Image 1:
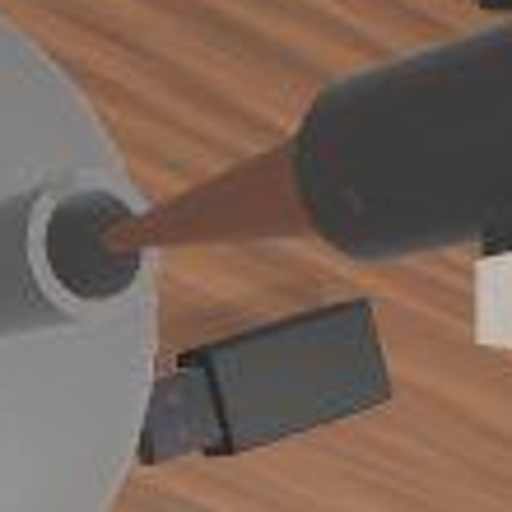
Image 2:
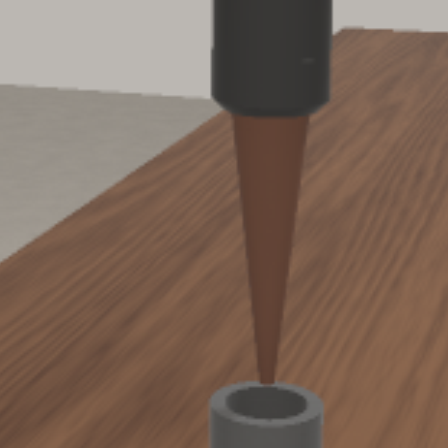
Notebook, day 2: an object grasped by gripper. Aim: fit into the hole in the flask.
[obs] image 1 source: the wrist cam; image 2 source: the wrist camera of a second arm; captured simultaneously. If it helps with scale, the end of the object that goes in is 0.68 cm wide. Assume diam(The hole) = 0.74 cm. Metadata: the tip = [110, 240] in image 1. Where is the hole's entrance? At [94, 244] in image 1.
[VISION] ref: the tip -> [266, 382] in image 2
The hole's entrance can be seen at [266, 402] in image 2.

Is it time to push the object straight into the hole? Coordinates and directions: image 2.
Yes. It's lined up and straight, so push it straight in.
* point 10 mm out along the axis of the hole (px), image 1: [183, 220]
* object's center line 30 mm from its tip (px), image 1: [431, 151]
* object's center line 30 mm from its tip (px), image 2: [271, 45]
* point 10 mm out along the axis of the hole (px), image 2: [268, 293]
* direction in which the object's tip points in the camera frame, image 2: [0.00, 0.99, 0.14]
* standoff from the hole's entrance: 1.9 mm
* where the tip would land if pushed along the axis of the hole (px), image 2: [266, 402]
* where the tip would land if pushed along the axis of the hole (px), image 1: [94, 244]
